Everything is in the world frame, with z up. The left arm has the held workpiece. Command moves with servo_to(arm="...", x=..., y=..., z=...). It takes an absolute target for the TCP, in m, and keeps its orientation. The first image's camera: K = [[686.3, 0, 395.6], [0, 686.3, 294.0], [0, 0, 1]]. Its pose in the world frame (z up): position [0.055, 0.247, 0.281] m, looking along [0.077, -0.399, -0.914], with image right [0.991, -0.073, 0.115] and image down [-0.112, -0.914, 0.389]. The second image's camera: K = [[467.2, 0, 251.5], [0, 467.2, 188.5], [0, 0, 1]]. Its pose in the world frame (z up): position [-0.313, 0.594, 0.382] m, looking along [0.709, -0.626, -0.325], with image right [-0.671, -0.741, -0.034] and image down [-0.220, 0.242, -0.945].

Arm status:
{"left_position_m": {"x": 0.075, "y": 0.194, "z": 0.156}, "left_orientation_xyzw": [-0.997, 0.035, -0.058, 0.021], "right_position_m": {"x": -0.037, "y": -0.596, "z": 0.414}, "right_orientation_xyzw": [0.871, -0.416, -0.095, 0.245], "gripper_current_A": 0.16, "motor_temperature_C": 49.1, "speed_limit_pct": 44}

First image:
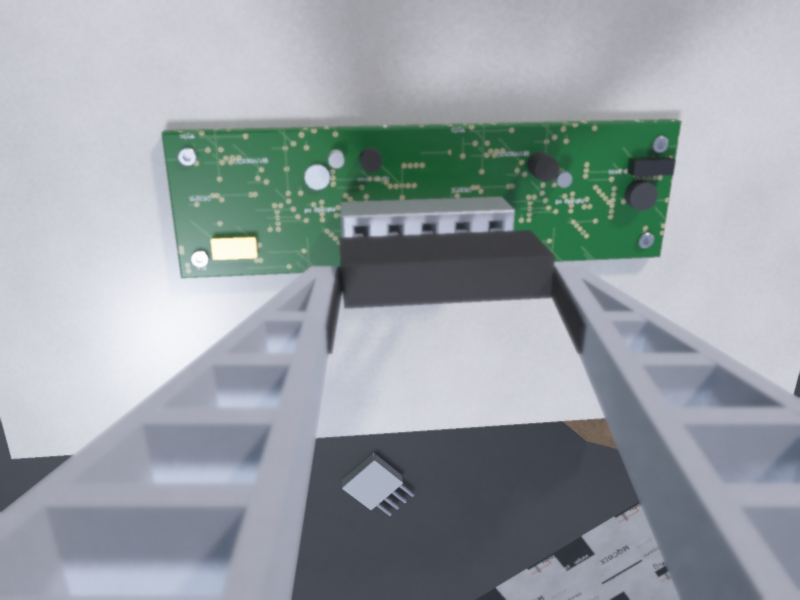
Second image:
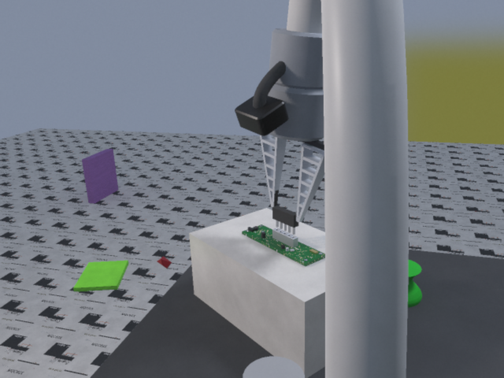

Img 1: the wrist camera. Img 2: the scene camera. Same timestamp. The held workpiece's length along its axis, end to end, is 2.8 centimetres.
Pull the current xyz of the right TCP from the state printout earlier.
{"x": -0.037, "y": -0.596, "z": 0.414}
